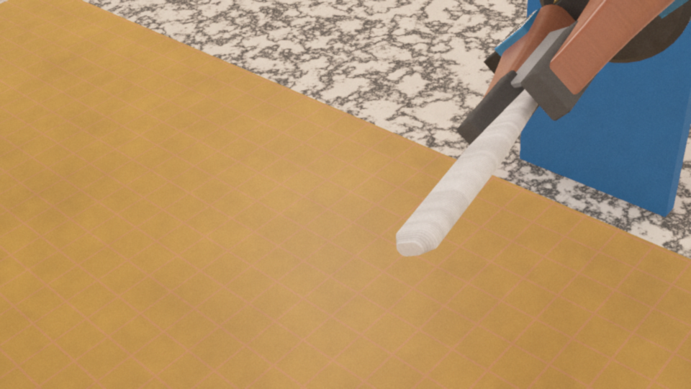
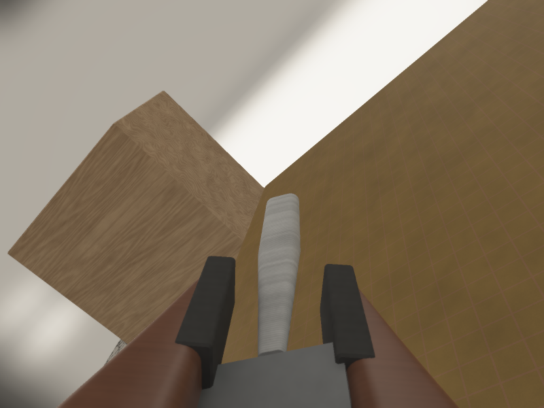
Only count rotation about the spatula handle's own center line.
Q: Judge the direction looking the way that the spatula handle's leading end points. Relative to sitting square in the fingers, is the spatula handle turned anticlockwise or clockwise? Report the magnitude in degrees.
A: 19° anticlockwise
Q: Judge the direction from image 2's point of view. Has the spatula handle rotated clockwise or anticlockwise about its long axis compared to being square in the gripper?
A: Anticlockwise
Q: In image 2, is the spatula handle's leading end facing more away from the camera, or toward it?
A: Away
